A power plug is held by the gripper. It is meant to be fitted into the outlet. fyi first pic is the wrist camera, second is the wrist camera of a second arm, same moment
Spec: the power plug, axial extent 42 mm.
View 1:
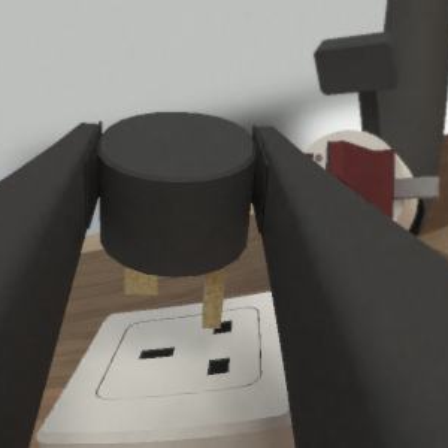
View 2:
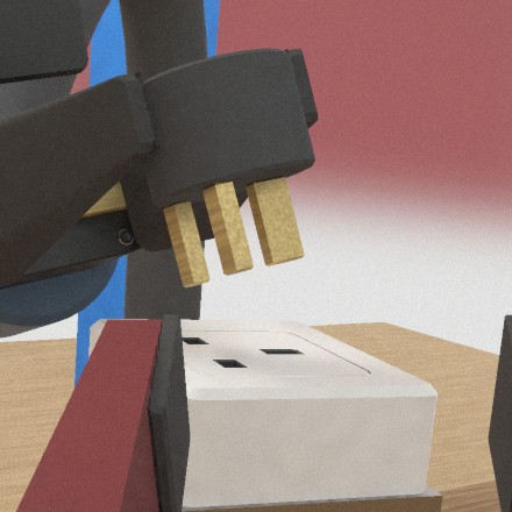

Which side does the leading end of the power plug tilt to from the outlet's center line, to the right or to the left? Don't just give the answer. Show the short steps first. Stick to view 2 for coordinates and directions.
Leading end at [255, 269]
30 mm back along its center line: [221, 132]
If it were straight, that would be at [268, 127]
The difference has a component of 47.2 px to the left
At about 4.72 px/mm, that's 47.2 / 4.72 = 10.0 mm
Its rear end leans asin(10.0 / 30) = 19° that way, so its leading end points to the right
Answer: right

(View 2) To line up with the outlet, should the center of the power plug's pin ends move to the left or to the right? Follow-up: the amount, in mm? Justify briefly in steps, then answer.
Leading end at [255, 269], outlet at [251, 351]
Gap along the axis ≈ 18.0 mm
Pushed straight in, it lands at [248, 350]
Its miss has a component of 2.7 px to the left
Scale that way ≈ 4.54 px/mm
Offset = 2.7 / 4.54 = 0.6 mm
Answer: 0.6 mm right

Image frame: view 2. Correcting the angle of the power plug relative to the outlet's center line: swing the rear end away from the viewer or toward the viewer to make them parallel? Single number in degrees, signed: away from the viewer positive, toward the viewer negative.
-9

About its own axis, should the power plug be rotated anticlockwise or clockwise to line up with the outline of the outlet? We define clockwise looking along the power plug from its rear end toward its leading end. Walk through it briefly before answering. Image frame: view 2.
Across its leading end, its midline runs from [209, 281] to [300, 258]
Matched to the outlet, that would run from [207, 281] to [302, 257]
So it's rolled about 4° anticlockwise
Answer: clockwise

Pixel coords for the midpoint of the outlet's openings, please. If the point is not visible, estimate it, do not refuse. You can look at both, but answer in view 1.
[184, 350]

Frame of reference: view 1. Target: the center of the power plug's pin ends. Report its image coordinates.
[171, 292]

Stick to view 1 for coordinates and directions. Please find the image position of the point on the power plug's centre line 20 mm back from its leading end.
[174, 226]

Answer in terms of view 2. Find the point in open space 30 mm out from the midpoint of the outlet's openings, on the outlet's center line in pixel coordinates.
[263, 214]

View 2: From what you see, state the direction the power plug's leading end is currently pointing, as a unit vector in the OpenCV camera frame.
[0.25, 0.96, 0.11]

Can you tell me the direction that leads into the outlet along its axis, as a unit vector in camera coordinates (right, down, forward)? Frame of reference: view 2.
[-0.09, 0.96, 0.26]

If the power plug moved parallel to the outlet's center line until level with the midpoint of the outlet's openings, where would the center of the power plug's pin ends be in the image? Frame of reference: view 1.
[184, 352]

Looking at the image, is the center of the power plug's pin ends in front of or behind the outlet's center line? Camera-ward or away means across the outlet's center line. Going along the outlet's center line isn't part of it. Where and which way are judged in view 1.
in front

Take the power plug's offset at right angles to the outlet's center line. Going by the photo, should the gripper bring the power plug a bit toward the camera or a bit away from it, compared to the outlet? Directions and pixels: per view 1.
A bit away from the camera, 1.4 mm.
